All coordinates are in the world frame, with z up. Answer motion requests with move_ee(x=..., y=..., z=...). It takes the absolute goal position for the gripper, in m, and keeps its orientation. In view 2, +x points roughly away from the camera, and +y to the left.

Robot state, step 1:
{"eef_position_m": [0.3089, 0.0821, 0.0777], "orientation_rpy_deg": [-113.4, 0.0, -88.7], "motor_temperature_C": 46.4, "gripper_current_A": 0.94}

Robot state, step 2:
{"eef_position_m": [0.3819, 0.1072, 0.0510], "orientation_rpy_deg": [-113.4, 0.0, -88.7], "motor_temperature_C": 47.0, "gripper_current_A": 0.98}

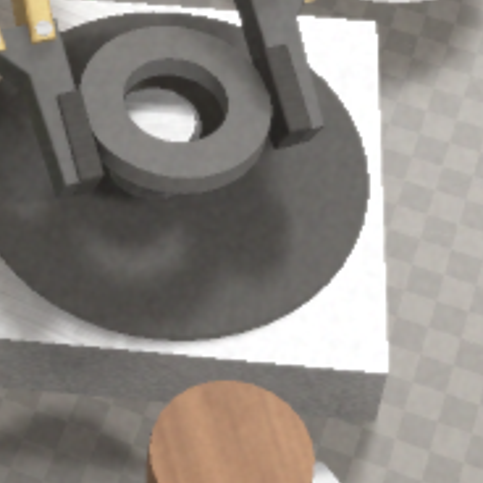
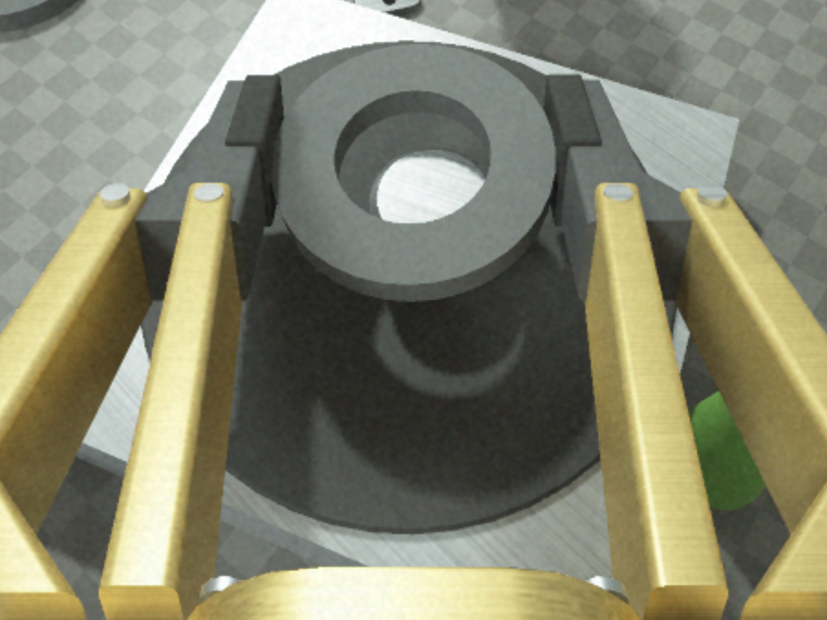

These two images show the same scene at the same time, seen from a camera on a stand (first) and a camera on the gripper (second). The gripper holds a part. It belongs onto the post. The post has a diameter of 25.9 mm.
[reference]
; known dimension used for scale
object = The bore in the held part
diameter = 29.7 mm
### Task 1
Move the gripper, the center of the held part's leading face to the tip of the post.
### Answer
move_ee(x=0.3792, y=0.1033, z=0.0468)
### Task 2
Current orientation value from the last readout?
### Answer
[-113.4, 0.0, -88.7]
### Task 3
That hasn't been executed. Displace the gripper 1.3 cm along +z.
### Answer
move_ee(x=0.3819, y=0.1072, z=0.0640)
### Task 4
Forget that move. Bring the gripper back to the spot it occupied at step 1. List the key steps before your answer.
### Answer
Now at [0.3819, 0.1072, 0.0510]
Move by [-0.0730, -0.0251, 0.0267]
x: 0.3819 - 0.0730 = 0.3089
y: 0.1072 - 0.0251 = 0.0821
z: 0.0510 + 0.0267 = 0.0777
=> move_ee(x=0.3089, y=0.0821, z=0.0777)
